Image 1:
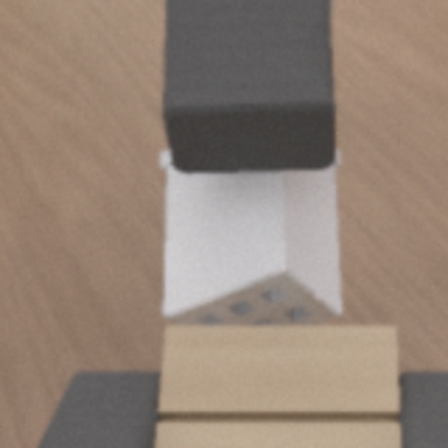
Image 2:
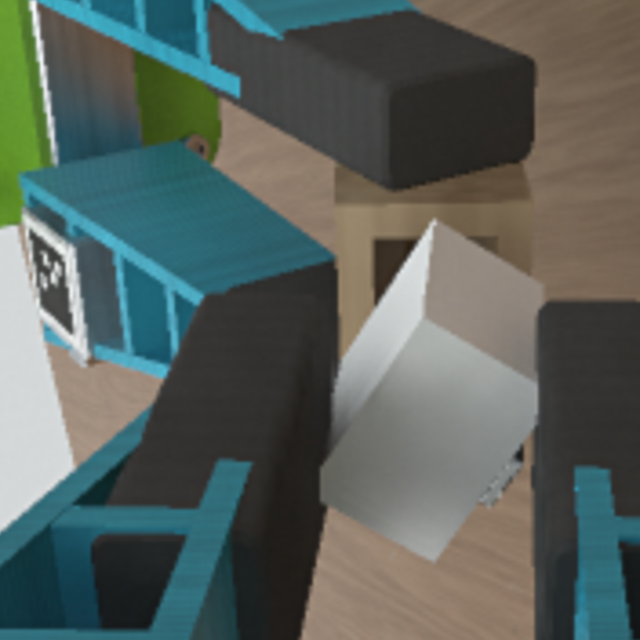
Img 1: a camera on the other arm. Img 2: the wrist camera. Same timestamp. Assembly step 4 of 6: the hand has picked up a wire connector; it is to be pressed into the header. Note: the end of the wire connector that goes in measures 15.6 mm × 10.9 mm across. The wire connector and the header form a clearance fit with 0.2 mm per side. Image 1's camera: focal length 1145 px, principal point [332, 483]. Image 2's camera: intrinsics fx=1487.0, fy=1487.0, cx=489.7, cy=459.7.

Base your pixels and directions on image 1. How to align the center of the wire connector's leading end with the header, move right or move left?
Right
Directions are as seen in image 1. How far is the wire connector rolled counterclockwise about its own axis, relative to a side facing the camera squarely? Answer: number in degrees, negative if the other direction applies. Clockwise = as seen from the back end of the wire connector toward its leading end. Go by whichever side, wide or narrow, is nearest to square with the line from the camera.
-35
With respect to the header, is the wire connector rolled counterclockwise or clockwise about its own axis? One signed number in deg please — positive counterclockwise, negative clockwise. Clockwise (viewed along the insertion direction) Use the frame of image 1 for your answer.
-32
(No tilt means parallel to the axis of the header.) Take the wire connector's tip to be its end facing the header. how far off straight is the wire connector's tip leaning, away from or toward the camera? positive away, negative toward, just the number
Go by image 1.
+5°
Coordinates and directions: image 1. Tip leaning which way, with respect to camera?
Away from the camera.
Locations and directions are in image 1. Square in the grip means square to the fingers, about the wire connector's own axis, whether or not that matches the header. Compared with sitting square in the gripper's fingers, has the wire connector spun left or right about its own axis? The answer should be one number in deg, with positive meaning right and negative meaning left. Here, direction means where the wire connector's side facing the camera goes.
-32
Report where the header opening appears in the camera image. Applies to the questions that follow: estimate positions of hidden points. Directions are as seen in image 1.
[284, 378]
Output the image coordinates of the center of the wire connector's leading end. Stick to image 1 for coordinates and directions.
[253, 317]
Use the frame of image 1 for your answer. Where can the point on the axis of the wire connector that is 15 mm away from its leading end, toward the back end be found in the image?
[251, 203]
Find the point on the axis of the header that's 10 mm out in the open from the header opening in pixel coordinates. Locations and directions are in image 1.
[286, 302]
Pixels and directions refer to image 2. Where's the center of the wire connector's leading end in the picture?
[441, 322]
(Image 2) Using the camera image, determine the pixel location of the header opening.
[435, 317]
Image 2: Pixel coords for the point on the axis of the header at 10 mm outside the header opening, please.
[441, 368]
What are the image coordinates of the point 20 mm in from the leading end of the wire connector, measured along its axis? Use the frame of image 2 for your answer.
[430, 431]
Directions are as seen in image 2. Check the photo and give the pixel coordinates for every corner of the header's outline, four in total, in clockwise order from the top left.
[372, 238], [497, 236], [494, 391], [376, 394]
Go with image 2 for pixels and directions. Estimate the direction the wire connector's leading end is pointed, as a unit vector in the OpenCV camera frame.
[0.01, -0.49, 0.87]
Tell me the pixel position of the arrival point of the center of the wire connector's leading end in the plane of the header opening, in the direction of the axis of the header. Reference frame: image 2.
[436, 283]
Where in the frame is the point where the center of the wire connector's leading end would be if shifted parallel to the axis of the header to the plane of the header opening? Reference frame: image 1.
[250, 379]
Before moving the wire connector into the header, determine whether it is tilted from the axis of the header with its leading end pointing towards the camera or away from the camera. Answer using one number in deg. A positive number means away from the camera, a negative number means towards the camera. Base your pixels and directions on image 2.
3
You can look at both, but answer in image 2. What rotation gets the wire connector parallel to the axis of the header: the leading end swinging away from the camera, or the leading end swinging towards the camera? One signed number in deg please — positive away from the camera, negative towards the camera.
-3
